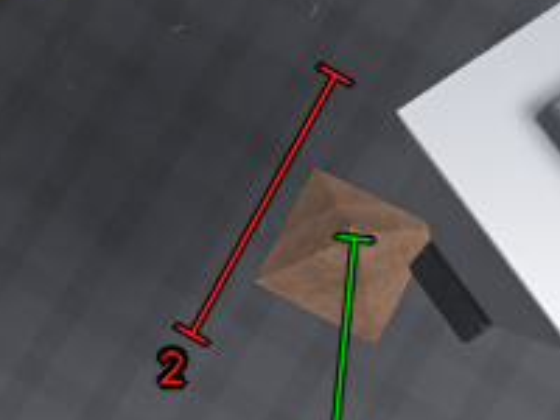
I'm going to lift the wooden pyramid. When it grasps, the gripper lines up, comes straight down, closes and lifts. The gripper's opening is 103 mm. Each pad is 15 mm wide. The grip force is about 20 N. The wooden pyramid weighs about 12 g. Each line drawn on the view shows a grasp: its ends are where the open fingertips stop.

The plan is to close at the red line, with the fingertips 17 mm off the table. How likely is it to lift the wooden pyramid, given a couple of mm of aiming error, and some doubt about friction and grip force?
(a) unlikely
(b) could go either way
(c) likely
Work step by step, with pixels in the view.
Open fingertips: (191, 334) and (335, 75)
Way in: clear.
Between the pads: nothing. They close 15 mm to the side of it.
Answer: a
